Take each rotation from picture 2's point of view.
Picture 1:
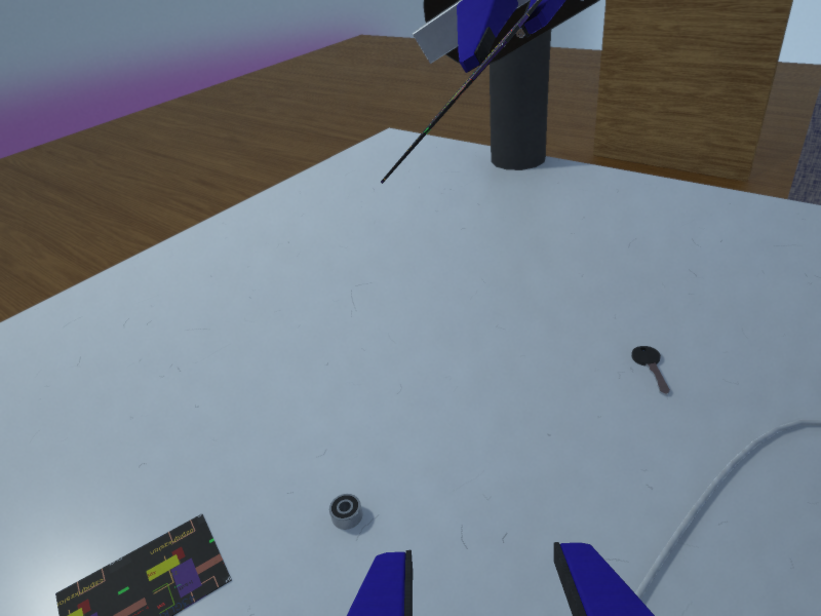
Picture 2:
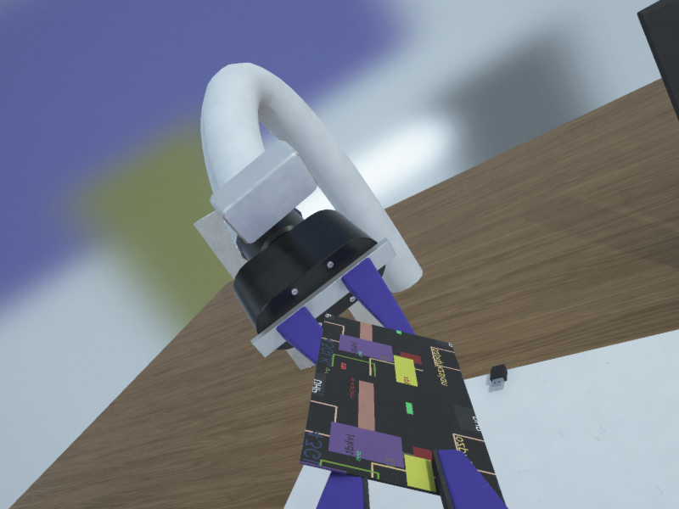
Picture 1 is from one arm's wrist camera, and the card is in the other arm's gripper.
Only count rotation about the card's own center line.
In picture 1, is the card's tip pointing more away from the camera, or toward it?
toward

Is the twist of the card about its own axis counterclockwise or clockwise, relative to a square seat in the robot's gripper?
clockwise

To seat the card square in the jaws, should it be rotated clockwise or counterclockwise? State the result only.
counterclockwise
